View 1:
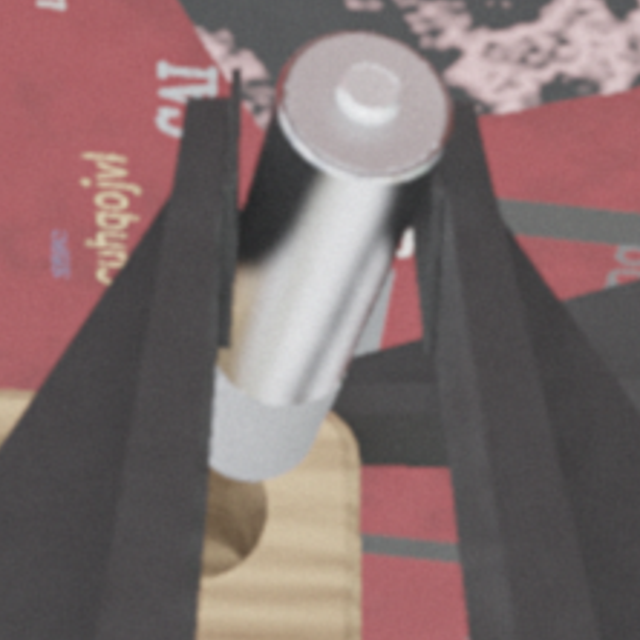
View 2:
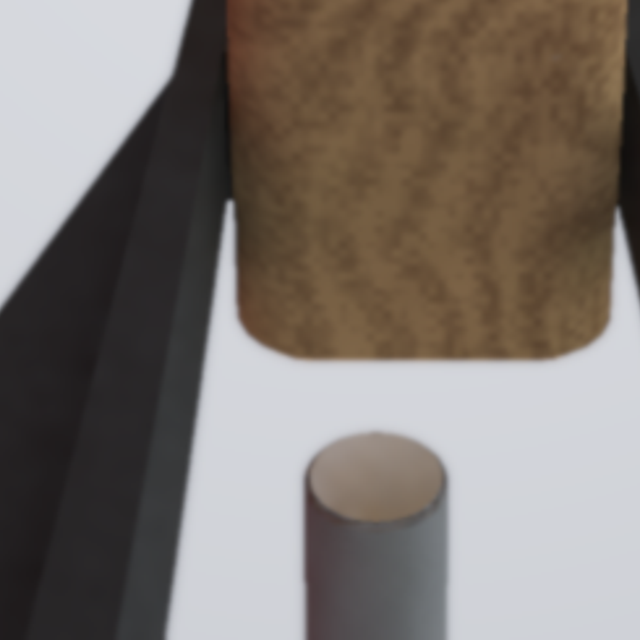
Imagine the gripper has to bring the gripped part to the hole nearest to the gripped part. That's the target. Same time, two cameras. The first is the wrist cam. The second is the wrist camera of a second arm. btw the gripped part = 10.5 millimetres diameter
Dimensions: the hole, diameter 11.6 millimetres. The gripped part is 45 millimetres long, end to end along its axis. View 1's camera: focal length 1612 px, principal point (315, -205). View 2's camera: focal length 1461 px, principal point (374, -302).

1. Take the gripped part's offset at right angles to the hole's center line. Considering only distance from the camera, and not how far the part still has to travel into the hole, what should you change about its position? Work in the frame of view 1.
Move it closer to the camera

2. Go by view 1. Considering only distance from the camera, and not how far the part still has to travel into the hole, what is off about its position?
It is too far from the camera

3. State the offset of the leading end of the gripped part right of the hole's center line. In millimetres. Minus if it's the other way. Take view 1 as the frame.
3.4

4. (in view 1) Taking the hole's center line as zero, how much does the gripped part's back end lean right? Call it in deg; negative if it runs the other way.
6
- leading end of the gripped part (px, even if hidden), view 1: (251, 414)
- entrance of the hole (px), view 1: (199, 507)
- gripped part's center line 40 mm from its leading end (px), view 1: (353, 137)
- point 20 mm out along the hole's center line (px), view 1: (207, 406)
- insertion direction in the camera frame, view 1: [-0.08, 0.70, 0.71]
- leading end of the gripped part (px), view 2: (376, 474)
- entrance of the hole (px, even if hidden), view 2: (389, 242)
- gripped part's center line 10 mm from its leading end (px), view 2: (376, 599)
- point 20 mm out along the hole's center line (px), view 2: (389, 476)
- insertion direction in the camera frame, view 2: [0.00, -0.97, -0.26]
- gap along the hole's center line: 16.6 mm
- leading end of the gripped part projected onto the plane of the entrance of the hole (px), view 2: (376, 273)
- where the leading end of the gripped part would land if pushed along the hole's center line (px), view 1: (241, 497)
